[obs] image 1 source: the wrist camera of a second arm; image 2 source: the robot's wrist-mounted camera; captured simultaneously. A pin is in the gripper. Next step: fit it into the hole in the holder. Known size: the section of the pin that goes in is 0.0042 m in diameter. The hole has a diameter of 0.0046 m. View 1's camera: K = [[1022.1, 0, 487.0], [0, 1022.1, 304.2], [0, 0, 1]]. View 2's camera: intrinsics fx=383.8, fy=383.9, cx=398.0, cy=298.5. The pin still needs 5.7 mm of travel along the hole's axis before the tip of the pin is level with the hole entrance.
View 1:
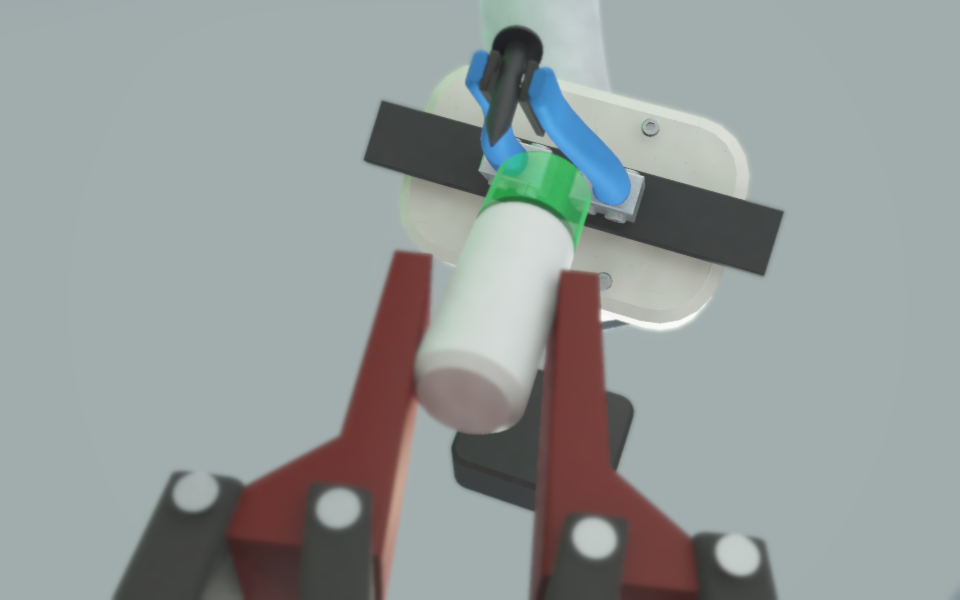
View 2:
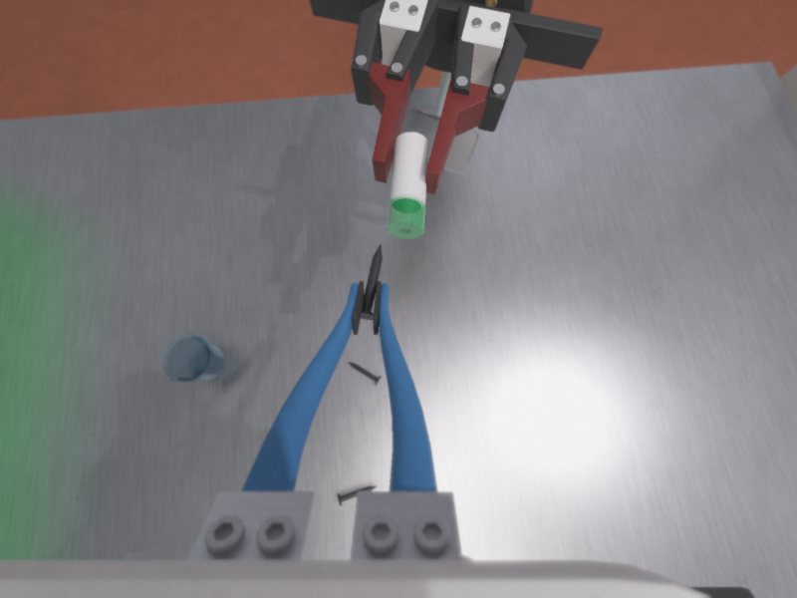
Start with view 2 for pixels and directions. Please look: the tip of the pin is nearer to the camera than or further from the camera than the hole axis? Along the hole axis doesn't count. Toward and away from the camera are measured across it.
further
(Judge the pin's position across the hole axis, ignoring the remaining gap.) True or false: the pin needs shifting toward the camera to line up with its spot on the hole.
True
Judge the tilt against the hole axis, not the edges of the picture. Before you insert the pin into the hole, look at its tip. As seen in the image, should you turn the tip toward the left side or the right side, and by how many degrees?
The left side, 6 degrees
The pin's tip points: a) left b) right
b
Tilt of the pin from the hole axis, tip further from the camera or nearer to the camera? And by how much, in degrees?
1 degree further
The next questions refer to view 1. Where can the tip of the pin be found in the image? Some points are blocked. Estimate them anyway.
(491, 145)
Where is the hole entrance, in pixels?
(542, 191)
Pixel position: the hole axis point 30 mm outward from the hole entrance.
(581, 87)
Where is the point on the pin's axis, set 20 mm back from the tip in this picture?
(509, 79)
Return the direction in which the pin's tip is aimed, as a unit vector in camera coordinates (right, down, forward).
[-0.15, 0.67, -0.73]
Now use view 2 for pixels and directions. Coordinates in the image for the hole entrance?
(405, 231)
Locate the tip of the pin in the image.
(380, 244)
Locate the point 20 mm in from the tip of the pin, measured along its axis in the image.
(370, 290)
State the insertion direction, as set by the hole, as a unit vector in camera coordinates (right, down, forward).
[0.07, -0.96, 0.28]
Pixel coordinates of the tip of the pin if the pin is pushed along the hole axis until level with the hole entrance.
(381, 231)
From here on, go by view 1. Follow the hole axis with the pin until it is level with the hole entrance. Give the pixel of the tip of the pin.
(482, 166)
